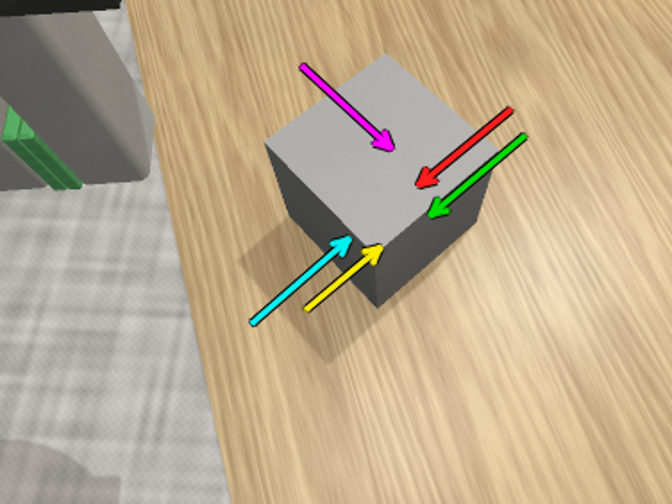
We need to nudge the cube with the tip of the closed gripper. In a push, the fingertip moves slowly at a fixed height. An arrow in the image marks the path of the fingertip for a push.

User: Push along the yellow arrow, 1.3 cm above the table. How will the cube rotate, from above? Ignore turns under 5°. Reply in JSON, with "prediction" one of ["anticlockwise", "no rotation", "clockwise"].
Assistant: {"prediction": "anticlockwise"}
